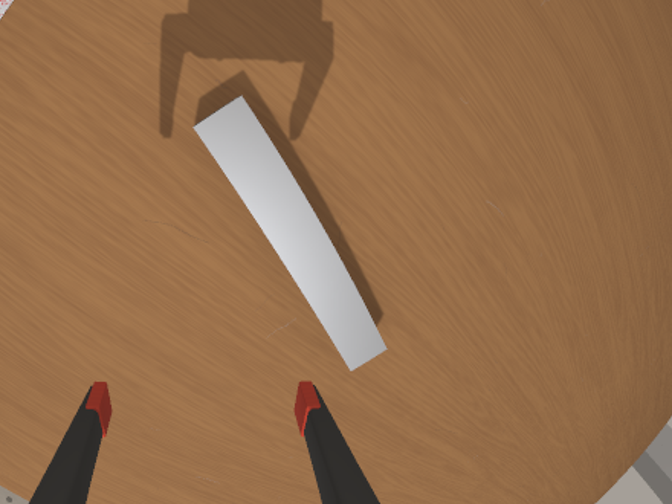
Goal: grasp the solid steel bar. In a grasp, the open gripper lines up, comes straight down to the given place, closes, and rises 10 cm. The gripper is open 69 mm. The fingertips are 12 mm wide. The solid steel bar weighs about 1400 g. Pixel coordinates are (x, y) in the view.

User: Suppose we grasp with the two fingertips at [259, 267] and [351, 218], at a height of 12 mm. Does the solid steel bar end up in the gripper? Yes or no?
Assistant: Yes
